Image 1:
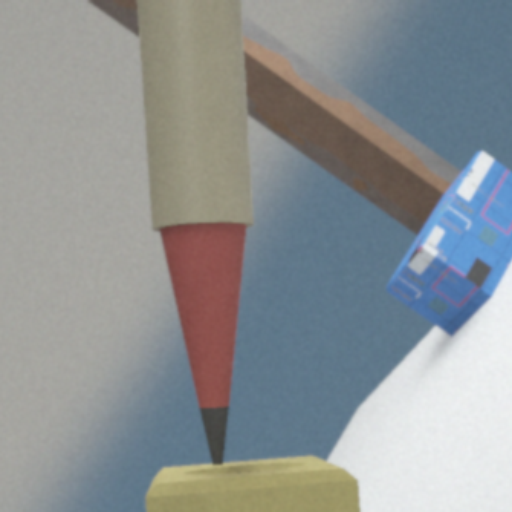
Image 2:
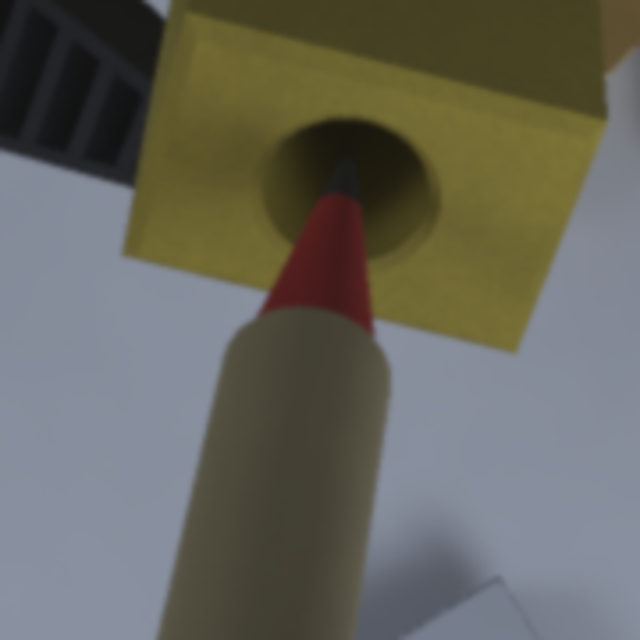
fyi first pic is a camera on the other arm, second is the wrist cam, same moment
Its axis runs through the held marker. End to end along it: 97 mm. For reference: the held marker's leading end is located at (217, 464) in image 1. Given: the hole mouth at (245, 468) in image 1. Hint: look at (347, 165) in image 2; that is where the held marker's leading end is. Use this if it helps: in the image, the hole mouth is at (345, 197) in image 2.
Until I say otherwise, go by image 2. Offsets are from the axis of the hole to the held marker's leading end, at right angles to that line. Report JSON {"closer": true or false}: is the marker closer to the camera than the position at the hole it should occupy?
{"closer": true}

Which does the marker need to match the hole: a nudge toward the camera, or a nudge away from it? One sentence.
It needs a nudge away from the camera.

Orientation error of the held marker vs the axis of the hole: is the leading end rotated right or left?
Right

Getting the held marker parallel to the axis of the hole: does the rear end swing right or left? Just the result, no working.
Right

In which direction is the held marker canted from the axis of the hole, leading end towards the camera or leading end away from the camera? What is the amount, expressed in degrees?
0°

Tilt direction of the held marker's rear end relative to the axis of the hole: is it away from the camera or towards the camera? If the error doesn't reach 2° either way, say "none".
none
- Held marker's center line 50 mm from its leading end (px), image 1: (193, 67)
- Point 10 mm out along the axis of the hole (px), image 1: (239, 391)
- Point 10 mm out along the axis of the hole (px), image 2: (340, 263)
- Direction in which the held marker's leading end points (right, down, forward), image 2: [0.13, -0.63, 0.76]
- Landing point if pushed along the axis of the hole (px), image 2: (347, 160)
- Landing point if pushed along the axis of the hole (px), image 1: (218, 470)
